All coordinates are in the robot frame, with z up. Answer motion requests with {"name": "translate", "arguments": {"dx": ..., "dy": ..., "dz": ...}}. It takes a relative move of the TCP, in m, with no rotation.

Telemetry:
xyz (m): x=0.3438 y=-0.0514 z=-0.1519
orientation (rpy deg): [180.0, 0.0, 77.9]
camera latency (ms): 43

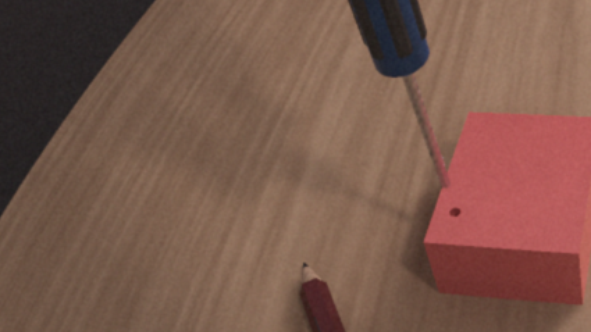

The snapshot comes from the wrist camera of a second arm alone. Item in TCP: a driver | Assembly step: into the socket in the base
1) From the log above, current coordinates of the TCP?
x=0.3438 y=-0.0514 z=-0.1519
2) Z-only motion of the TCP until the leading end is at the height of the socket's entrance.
{"name": "translate", "arguments": {"dx": 0.0000, "dy": 0.0000, "dz": -0.0098}}
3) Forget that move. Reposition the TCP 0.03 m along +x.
{"name": "translate", "arguments": {"dx": 0.0300, "dy": 0.0000, "dz": 0.0000}}
